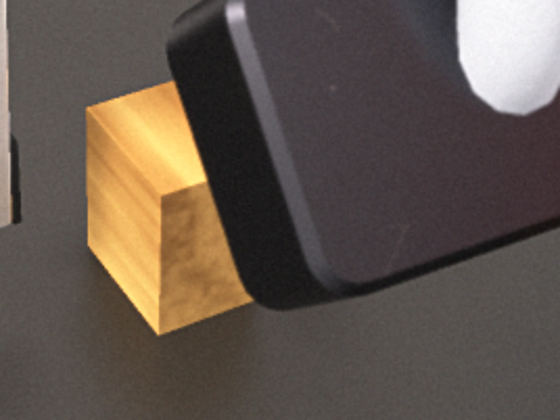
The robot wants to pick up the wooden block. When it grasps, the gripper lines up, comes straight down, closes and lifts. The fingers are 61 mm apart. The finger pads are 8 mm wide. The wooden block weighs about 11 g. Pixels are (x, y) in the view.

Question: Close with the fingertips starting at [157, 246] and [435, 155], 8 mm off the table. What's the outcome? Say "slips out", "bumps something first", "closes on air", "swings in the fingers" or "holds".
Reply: bumps something first
